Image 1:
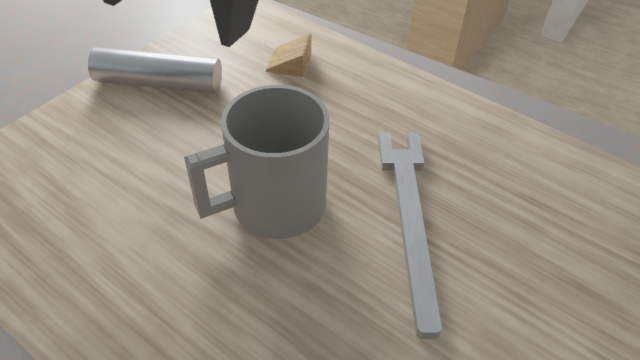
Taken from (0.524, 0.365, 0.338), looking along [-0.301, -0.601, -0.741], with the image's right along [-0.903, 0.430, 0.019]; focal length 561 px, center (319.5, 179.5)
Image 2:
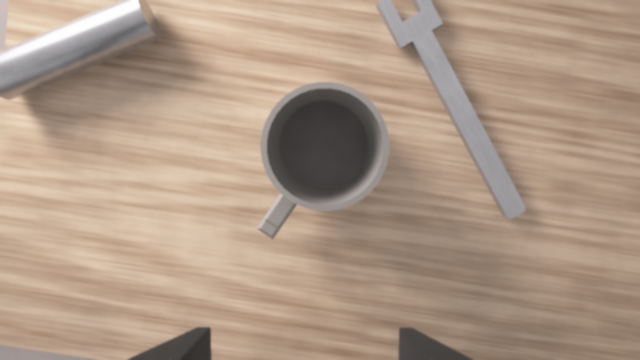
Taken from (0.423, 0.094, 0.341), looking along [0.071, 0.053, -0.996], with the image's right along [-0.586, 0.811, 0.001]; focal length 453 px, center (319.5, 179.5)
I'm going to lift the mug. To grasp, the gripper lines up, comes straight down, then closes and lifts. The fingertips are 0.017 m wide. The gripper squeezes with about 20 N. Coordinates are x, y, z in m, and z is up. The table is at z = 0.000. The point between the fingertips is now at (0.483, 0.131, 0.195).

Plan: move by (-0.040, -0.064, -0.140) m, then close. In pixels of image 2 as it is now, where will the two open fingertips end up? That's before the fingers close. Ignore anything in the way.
(217, 139) and (317, 140)

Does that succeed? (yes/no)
yes
